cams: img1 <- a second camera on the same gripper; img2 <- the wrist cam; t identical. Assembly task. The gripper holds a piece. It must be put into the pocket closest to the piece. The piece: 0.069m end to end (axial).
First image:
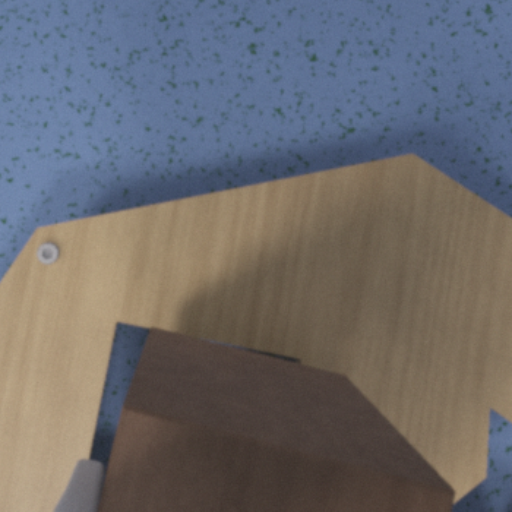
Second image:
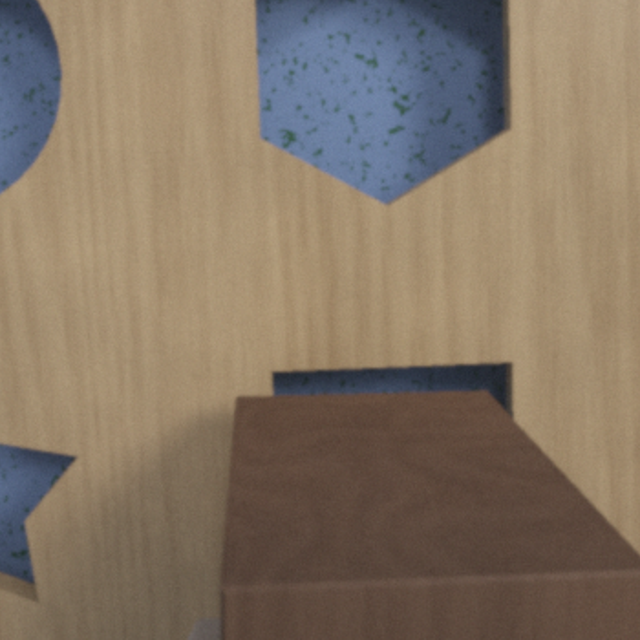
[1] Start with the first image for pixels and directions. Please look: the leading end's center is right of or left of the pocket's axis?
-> Right
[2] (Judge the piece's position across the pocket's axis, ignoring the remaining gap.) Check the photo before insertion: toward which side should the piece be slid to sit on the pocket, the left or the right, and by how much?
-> The left, 8.3 mm
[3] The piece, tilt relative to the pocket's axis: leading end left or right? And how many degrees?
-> Right, 2.9°
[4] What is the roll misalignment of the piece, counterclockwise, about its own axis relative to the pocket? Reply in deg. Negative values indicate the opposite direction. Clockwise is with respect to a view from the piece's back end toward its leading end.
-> -2.0
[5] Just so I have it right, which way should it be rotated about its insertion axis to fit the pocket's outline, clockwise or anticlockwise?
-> Anticlockwise
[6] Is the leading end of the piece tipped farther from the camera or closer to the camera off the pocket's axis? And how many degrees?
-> Farther, 1.0°
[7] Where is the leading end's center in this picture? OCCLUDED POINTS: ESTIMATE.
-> x=225, y=448
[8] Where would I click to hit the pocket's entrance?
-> x=190, y=435
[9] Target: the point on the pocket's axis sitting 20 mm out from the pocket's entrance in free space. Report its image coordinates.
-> x=194, y=465
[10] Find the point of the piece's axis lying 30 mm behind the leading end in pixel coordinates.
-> x=232, y=502
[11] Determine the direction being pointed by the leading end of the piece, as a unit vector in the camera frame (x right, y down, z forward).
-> [0.05, 0.09, 0.99]
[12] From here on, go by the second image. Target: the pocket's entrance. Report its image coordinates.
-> x=395, y=483
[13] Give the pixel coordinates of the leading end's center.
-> x=361, y=514
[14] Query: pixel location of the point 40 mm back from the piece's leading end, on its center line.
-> x=396, y=635
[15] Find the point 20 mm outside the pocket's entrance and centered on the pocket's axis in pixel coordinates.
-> x=408, y=529
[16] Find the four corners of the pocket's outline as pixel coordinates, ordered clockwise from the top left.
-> x=271, y=371, x=512, y=362, x=516, y=593, x=280, y=603
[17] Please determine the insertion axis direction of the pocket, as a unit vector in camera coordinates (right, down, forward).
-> [-0.02, -0.08, 1.00]
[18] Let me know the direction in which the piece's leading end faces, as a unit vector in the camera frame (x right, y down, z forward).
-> [-0.07, -0.07, 0.99]
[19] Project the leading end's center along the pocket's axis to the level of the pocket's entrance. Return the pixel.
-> x=358, y=493
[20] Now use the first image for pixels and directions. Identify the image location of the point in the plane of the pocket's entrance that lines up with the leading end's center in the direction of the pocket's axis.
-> x=221, y=435
